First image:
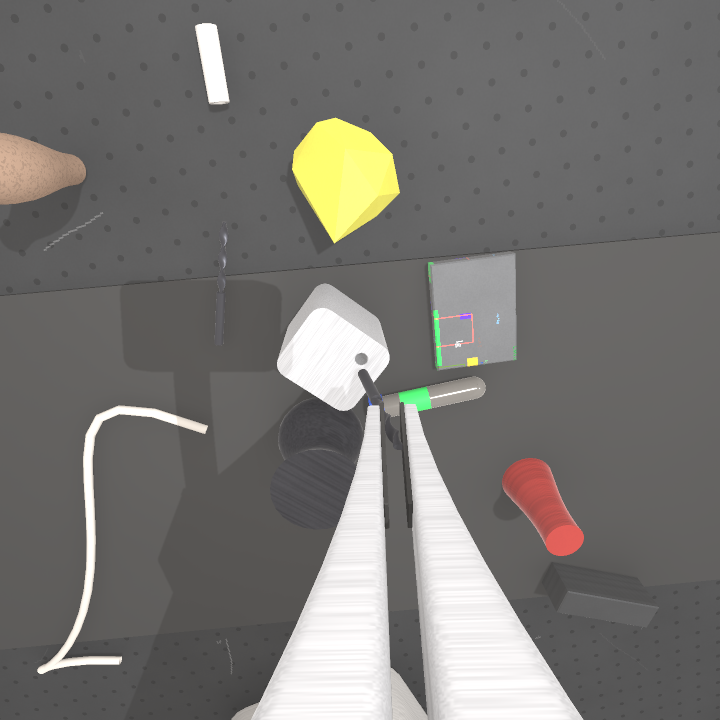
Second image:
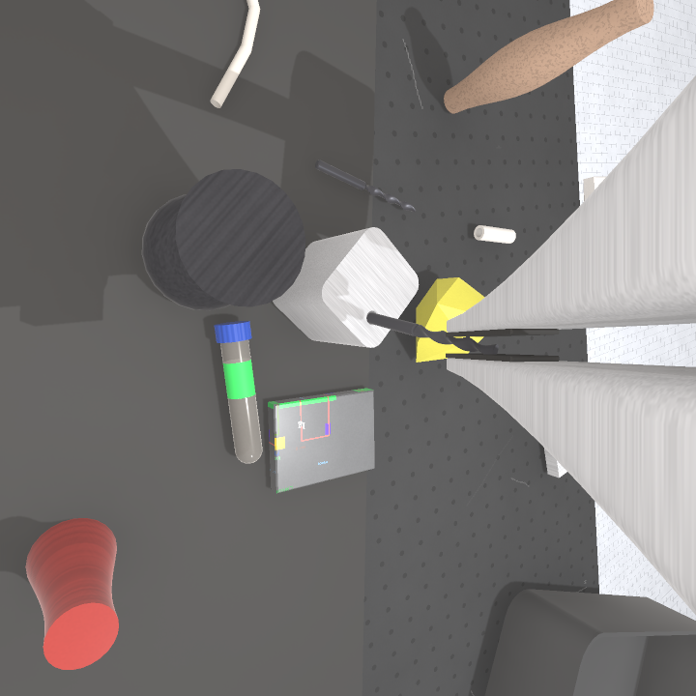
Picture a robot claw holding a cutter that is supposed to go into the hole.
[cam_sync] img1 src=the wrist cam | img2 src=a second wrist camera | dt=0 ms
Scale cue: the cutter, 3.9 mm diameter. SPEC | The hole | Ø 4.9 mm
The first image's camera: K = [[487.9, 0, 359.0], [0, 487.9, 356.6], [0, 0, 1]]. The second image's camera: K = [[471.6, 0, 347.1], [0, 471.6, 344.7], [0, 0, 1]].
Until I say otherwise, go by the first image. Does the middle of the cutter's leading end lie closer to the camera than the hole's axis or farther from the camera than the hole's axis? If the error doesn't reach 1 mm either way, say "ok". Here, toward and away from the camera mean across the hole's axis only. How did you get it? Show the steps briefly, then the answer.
The first image: leading end at (362, 373), hole at (361, 359)
The second image: leading end at (370, 317), hole at (372, 317)
Let g be the gap along the axis, d the offset away from the first image's camera, and s the offset to the right in the first image
s ≈ -0.2 mm
In the first image it looks 5.3 mm out along the axis: 0.36 g + 0.93 d = 5.3
In the second image it looks -0.7 mm out along the axis: 0.58 g - 0.81 d + 0.05 s = -0.7
Solving: g = 4.4 mm, d = 4.0 mm
Answer: farther
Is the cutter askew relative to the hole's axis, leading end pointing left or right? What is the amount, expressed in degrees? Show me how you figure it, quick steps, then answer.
Leading end at (362, 373)
50 mm back along its center line: (395, 437)
If it were straight, that would be at (371, 441)
The difference has a component of 23.9 px right
At about 3.52 px/mm, that's 23.9 / 3.52 = 6.8 mm
Its back end leans asin(6.8 / 50) = 8° that way, so its leading end points left
Answer: 8° left
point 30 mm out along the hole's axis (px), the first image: (365, 392)
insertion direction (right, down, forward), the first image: [-0.04, -0.35, 0.93]
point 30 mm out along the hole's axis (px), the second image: (428, 319)
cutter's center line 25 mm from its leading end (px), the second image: (417, 330)
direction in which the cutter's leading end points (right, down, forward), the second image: [-0.53, -0.20, 0.82]
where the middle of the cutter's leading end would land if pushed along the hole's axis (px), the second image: (363, 317)
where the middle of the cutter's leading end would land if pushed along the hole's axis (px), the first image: (362, 368)
